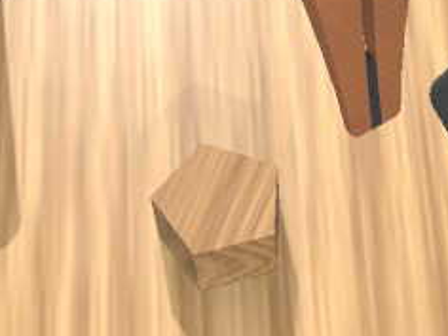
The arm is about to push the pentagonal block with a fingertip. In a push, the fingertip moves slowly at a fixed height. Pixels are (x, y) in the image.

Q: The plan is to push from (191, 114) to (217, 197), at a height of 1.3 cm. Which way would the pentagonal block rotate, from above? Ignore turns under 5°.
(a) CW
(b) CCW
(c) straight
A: c
